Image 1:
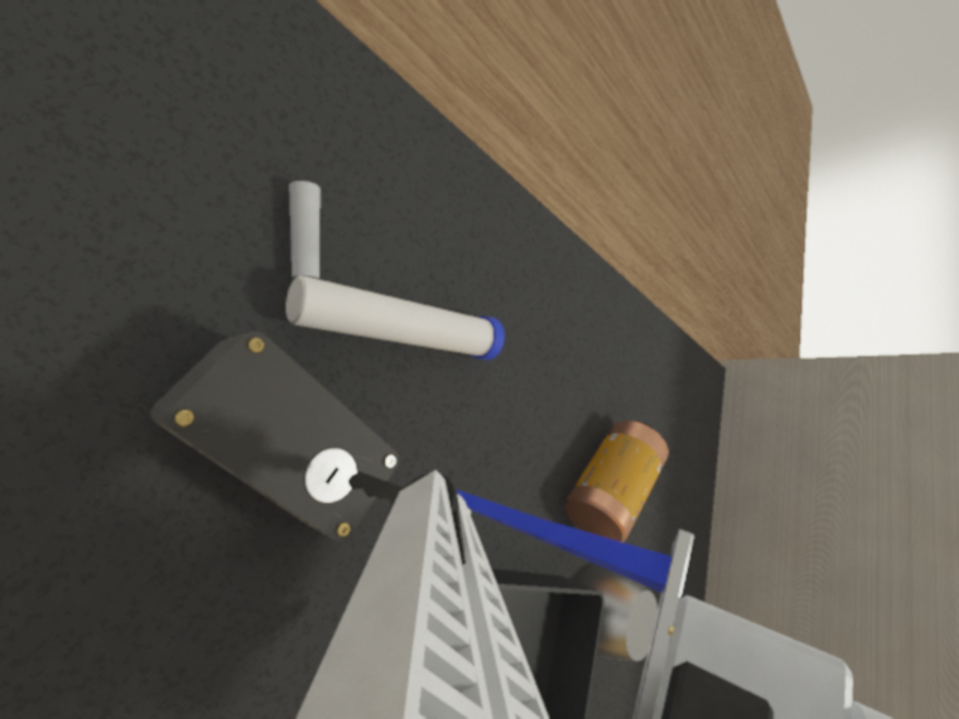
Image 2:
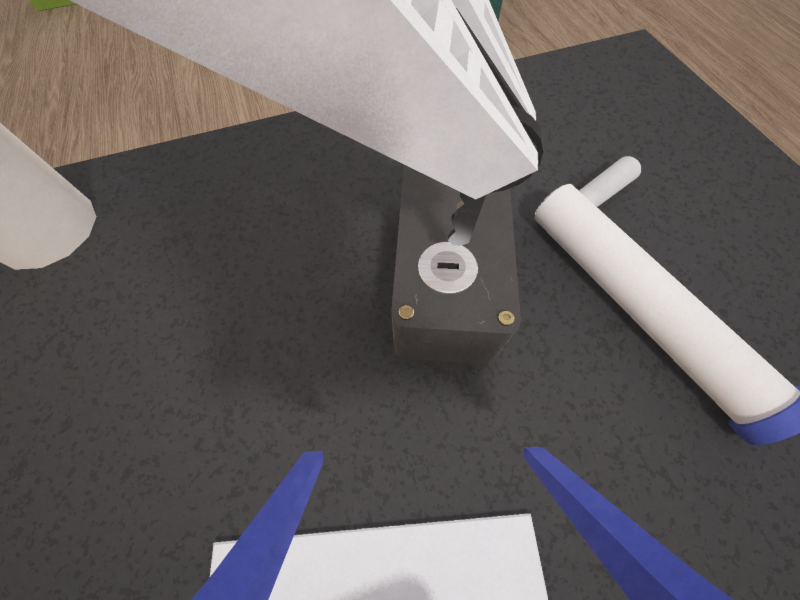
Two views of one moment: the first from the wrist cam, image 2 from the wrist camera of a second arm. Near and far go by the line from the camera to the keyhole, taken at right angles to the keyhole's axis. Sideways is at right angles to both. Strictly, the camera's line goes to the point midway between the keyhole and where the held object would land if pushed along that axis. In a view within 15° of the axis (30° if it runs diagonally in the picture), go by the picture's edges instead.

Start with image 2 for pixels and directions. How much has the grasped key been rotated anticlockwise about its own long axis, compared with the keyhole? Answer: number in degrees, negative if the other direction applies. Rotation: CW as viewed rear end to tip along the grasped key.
-4
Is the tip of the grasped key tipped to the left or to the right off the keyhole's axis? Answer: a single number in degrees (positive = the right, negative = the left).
-2
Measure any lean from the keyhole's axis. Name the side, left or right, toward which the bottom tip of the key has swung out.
left
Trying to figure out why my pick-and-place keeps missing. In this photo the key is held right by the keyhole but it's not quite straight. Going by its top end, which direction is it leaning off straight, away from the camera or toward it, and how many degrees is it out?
Toward the camera, 7°
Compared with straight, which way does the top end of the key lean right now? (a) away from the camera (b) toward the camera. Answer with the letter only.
b
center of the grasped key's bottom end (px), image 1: (350, 478)
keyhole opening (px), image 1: (332, 475)
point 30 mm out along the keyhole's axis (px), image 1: (366, 487)
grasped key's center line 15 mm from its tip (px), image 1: (372, 487)
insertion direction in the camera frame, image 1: [-0.67, 0.03, 0.74]
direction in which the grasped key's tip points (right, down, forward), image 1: [-0.74, -0.05, 0.67]
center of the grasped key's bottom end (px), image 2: (456, 243)
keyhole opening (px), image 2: (448, 265)
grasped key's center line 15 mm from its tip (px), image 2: (463, 220)
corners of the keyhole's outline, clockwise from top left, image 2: (437, 262), (458, 263), (458, 269), (437, 268)
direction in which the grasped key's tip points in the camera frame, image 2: [0.01, 0.31, 0.95]
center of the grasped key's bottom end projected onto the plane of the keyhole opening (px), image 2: (451, 266)
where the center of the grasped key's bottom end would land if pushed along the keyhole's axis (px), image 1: (334, 473)
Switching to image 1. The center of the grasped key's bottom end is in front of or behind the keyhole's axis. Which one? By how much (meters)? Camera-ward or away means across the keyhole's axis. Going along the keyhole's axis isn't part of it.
0.0005 m behind
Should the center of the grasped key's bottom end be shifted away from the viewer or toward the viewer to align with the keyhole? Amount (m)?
0.0005 m toward
